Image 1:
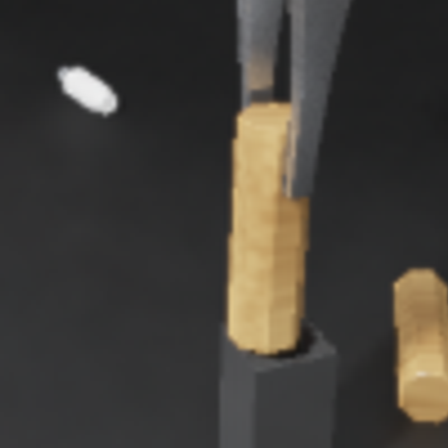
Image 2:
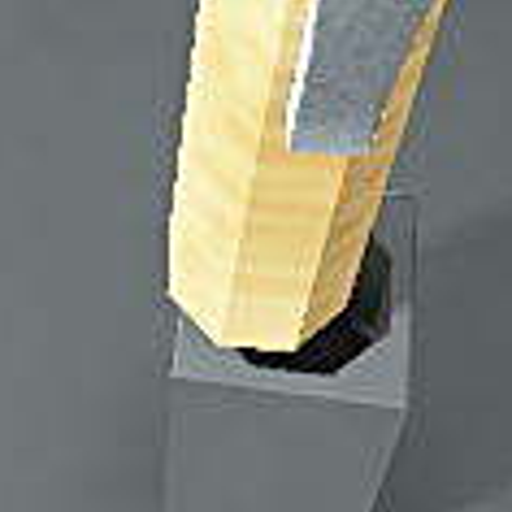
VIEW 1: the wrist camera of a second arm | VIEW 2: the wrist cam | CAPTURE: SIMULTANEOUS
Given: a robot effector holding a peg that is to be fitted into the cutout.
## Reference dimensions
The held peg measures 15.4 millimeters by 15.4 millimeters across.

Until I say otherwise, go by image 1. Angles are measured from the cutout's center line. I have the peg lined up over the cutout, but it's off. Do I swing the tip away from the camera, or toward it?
Away from the camera.
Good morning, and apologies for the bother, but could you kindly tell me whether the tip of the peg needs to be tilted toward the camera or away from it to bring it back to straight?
Away
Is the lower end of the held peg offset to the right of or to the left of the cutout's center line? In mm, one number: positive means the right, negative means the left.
-4
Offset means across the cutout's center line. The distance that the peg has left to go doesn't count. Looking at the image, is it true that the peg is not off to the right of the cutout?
Yes
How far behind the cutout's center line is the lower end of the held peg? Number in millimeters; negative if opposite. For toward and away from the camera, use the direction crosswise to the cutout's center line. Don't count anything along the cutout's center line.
-2
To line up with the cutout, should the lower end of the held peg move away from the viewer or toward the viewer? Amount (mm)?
2 mm away
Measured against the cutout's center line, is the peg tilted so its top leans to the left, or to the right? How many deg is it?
1 deg right
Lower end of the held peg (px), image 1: [263, 335]
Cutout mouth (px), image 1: [279, 338]
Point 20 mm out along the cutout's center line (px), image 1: [282, 262]
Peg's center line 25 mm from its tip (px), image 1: [269, 236]
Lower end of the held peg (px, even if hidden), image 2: [256, 268]
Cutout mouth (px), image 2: [298, 282]
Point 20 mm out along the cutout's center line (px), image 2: [319, 177]
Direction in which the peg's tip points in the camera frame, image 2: [-0.01, 0.59, 0.81]
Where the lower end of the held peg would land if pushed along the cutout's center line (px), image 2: [255, 275]
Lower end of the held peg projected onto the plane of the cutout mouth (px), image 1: [263, 341]
